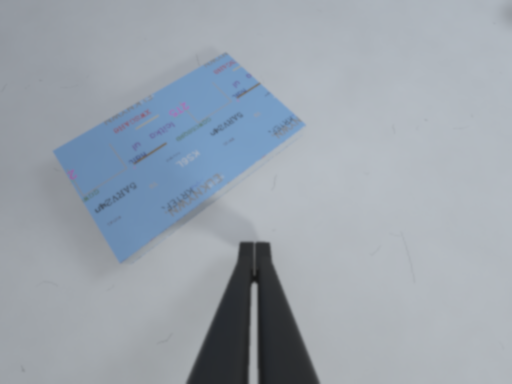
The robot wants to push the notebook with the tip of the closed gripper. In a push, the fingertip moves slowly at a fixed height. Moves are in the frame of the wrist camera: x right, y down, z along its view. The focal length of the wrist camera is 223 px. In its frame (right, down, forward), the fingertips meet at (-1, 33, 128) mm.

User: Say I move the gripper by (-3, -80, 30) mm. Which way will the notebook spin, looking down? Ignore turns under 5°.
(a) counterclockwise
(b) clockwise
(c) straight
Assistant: a

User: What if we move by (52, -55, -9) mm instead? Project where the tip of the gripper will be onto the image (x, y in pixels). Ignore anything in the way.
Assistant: (351, 150)

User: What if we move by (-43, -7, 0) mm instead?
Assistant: (179, 237)
